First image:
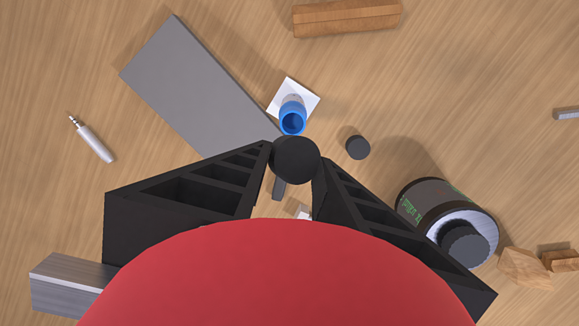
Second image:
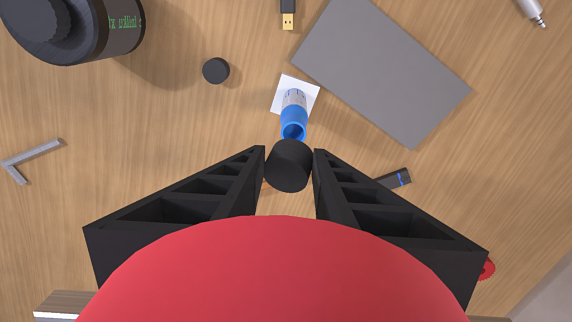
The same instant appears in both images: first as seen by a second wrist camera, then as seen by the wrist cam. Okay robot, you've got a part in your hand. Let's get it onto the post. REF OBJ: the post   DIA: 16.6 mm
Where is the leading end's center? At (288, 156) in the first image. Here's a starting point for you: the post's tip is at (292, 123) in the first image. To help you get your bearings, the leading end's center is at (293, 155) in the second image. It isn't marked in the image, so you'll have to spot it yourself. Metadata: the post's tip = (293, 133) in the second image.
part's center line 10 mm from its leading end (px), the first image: (294, 159)
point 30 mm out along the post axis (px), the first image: (292, 134)
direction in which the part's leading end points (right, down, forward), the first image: [-0.28, -0.13, 0.95]
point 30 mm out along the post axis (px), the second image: (292, 153)
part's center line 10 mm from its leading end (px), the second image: (287, 169)
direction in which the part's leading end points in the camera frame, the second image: [0.28, -0.64, 0.72]
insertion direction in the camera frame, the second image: [0.03, -0.45, 0.89]
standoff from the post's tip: 47 mm
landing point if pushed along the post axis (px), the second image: (293, 123)
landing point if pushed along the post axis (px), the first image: (289, 134)

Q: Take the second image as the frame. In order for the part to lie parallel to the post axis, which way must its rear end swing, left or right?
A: right

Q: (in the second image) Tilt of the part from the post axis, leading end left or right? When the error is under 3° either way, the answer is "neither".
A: right

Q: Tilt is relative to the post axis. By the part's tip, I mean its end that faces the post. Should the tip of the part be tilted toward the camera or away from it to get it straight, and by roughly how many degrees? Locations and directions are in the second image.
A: Away from the camera, 15.0°

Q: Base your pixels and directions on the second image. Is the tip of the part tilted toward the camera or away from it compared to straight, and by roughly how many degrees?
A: Toward the camera, 15.0°

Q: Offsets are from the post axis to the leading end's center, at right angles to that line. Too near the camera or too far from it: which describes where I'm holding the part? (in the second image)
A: Too near the camera.

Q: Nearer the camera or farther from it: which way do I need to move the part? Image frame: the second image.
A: Farther from it.

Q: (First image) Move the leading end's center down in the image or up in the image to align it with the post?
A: up
